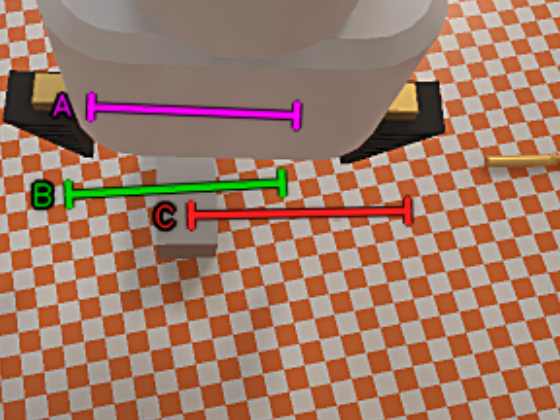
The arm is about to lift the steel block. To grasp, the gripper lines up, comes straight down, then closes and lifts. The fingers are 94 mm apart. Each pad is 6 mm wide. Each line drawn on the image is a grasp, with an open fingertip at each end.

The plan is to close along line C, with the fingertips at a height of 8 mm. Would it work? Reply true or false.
false
